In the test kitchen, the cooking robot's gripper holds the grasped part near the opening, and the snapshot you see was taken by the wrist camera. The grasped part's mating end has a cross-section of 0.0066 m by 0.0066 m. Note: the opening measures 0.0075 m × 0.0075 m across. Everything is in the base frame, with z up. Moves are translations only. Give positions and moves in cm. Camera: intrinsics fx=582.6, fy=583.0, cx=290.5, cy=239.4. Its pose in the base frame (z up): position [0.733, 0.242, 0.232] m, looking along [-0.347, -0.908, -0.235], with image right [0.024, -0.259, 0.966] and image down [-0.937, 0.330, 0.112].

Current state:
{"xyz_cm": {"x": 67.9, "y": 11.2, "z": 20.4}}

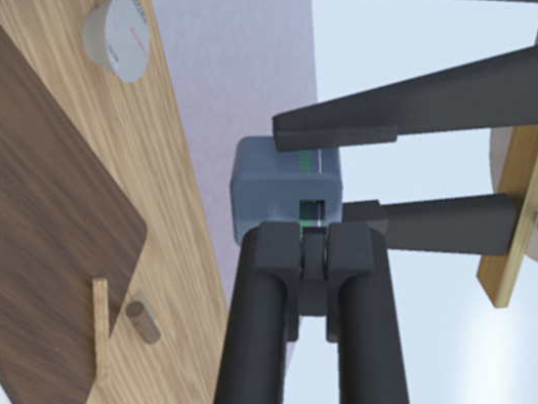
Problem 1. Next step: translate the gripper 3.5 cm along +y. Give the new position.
{"x": 67.9, "y": 14.7, "z": 20.4}
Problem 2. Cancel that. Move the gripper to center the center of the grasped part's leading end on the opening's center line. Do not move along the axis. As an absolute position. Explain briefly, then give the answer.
Now at {"x": 67.9, "y": 11.2, "z": 20.4}
Move by {"x": -0.3, "y": -0.1, "z": -0.1}
x: 67.9 - 0.3 = 67.6
y: 11.2 - 0.1 = 11.1
z: 20.4 - 0.1 = 20.3
Final answer: {"x": 67.6, "y": 11.1, "z": 20.3}
